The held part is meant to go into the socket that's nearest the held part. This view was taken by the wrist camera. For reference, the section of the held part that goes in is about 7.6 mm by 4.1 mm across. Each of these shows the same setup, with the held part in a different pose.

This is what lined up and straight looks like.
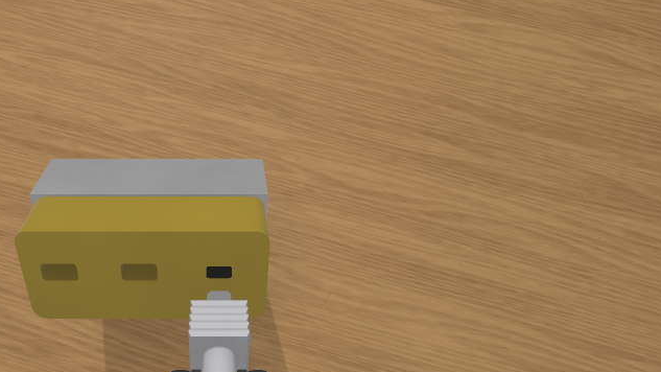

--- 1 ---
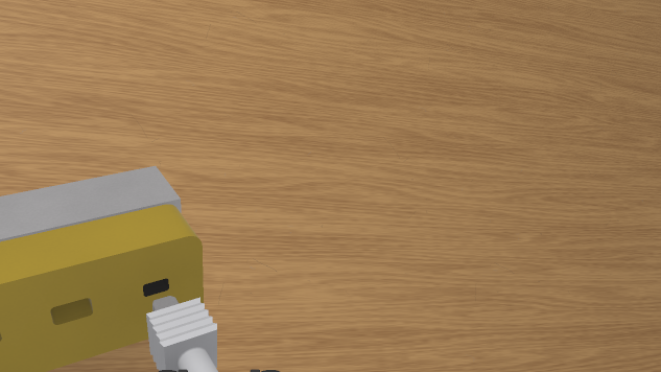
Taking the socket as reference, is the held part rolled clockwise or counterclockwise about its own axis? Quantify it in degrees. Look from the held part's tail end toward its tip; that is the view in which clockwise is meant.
0.0 degrees
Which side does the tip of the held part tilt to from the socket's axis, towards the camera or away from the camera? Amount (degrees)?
Towards, 0.1 degrees
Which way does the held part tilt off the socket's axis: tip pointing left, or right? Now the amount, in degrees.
0.0 degrees
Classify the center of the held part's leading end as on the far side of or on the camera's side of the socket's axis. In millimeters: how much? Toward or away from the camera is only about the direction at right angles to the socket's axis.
Far side, 0.1 mm
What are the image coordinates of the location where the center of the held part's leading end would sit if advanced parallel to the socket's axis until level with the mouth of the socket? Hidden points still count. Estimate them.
[155, 288]

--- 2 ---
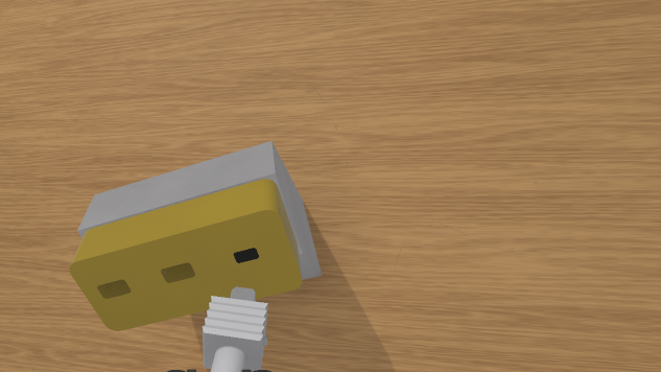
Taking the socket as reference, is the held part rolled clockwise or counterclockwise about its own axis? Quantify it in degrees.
Clockwise, 19.9 degrees
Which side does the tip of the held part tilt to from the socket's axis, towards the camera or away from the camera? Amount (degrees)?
Towards, 2.4 degrees
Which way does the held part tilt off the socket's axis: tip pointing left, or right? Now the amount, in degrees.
Right, 8.4 degrees
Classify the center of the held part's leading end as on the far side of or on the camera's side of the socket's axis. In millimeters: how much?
Camera's side, 5.8 mm
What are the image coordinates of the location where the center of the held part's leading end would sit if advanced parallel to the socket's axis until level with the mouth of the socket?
[244, 242]

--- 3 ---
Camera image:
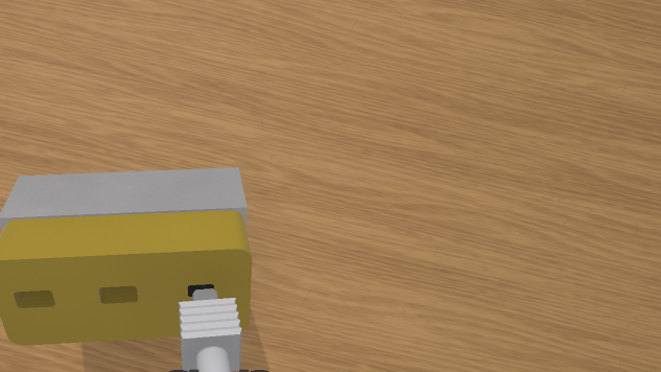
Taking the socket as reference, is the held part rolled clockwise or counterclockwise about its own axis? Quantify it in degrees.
Clockwise, 0.3 degrees
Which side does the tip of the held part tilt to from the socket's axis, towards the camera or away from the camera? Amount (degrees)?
Away, 0.2 degrees
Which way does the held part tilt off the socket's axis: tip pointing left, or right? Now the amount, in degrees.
Left, 2.0 degrees
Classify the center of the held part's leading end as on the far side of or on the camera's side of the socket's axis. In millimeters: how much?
Camera's side, 3.6 mm
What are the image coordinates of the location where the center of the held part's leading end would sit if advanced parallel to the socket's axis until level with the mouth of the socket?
[203, 282]

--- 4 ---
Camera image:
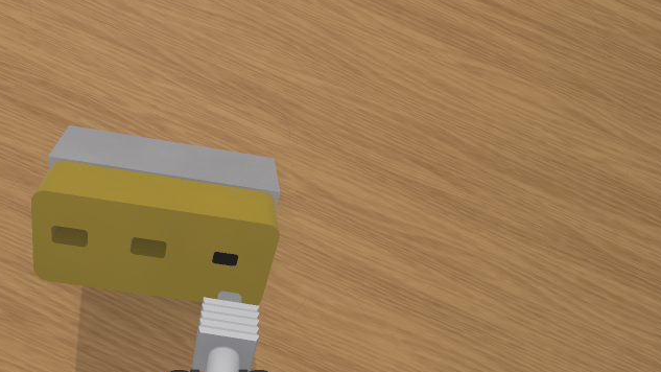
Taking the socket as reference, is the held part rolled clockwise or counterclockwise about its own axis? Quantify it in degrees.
Counterclockwise, 1.8 degrees
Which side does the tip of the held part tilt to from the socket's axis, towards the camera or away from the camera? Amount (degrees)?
Away, 0.7 degrees
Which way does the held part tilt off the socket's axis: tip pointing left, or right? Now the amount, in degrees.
Right, 3.6 degrees
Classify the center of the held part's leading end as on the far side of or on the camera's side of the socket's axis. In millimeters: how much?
Far side, 0.7 mm
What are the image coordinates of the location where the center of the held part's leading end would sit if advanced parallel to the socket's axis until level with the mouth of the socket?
[229, 260]
